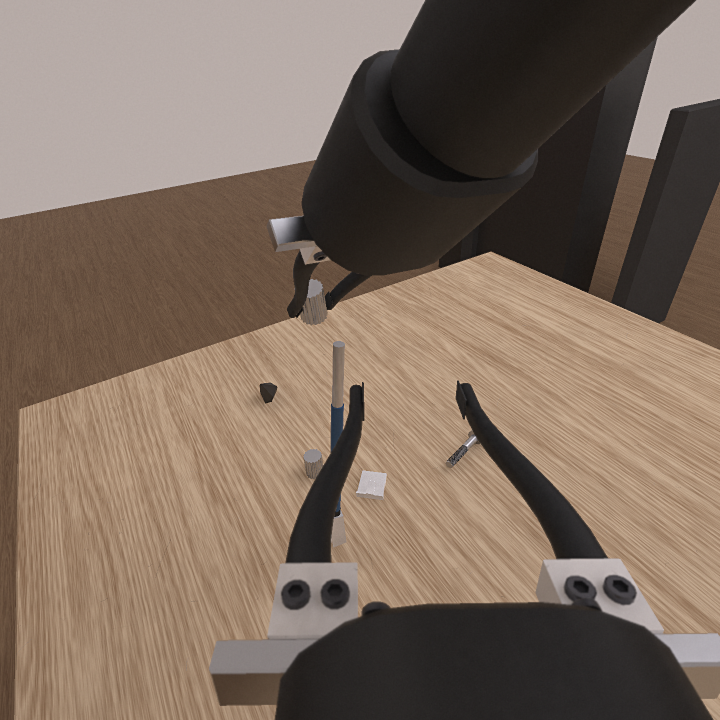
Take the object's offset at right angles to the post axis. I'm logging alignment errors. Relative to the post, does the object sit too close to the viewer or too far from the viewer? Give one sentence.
It sits too far from the viewer.

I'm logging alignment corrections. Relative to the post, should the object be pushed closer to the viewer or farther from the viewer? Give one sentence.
It should be pushed closer to the viewer.

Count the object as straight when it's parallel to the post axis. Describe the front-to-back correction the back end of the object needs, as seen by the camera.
Leaning away from the camera

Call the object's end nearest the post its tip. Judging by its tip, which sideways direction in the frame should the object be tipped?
Left

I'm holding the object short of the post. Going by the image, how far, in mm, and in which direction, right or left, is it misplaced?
15.1 mm, left

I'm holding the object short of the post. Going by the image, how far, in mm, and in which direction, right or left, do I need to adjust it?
15.1 mm, right
